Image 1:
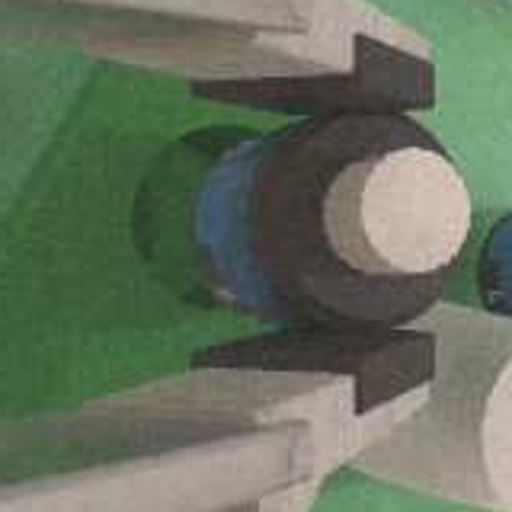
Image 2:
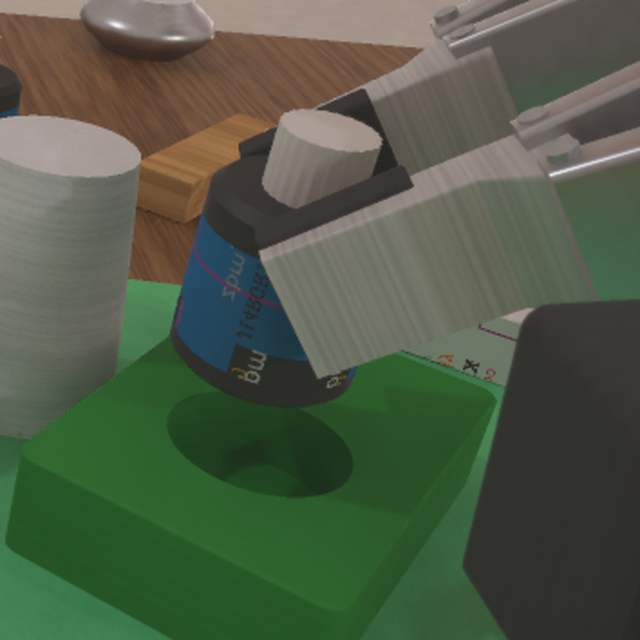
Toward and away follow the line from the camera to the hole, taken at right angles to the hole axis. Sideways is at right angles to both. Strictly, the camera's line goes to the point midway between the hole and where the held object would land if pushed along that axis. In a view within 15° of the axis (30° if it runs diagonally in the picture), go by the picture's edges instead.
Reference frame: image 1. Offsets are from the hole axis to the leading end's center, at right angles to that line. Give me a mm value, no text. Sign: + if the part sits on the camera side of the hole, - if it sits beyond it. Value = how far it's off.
-3.8

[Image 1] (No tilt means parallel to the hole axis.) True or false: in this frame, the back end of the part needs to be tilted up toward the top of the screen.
False

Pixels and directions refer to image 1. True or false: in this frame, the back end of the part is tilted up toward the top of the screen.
True

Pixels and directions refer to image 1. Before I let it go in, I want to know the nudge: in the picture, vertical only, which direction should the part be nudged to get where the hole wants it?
Up

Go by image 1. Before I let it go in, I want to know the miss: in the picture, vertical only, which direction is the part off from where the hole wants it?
Down
